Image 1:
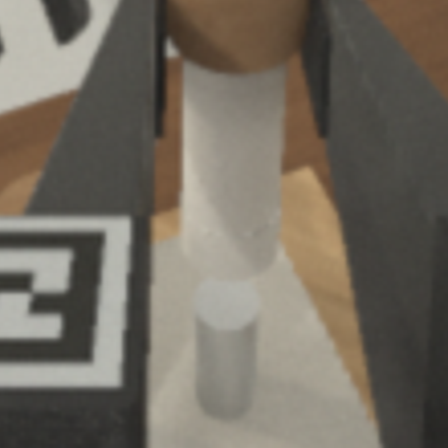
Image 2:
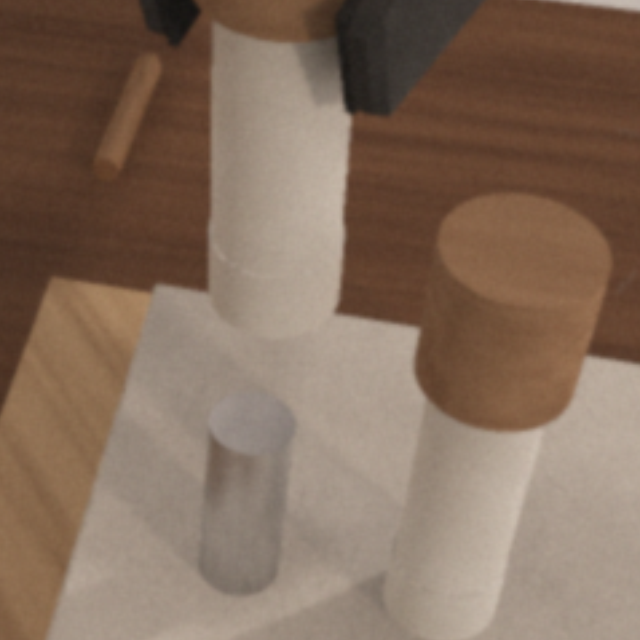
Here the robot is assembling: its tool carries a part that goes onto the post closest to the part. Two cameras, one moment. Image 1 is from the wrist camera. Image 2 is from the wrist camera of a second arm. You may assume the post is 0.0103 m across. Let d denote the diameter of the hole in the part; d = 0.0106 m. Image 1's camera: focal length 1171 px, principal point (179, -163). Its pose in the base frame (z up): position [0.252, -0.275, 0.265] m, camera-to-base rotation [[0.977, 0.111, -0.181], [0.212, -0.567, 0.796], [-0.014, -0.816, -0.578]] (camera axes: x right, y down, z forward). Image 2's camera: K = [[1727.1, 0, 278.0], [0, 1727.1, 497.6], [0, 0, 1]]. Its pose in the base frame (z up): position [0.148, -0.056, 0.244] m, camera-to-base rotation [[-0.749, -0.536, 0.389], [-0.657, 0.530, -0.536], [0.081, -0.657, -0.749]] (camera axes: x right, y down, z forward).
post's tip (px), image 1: (226, 300)
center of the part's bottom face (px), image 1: (230, 242)
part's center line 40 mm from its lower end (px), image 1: (235, 31)
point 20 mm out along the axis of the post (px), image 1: (227, 221)
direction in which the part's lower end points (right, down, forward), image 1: [0.00, 0.86, 0.51]
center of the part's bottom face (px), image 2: (273, 292)
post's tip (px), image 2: (252, 422)
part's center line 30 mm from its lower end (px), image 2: (283, 74)
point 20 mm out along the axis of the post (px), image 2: (265, 296)
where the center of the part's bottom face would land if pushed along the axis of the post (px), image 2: (261, 408)
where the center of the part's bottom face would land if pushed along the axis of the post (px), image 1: (228, 315)
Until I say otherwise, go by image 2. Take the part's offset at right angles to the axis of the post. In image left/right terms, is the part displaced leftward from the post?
No
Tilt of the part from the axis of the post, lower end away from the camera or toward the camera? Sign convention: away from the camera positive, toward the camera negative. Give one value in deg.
4
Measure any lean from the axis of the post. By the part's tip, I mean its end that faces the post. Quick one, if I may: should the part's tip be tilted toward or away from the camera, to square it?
Toward
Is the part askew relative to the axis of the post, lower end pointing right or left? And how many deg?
right, 3 degrees
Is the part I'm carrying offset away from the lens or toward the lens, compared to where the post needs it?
It's offset away from the lens.
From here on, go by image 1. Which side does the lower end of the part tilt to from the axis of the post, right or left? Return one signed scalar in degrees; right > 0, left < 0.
0
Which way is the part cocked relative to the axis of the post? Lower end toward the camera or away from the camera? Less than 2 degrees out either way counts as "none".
toward
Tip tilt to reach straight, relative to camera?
5° away from the camera.
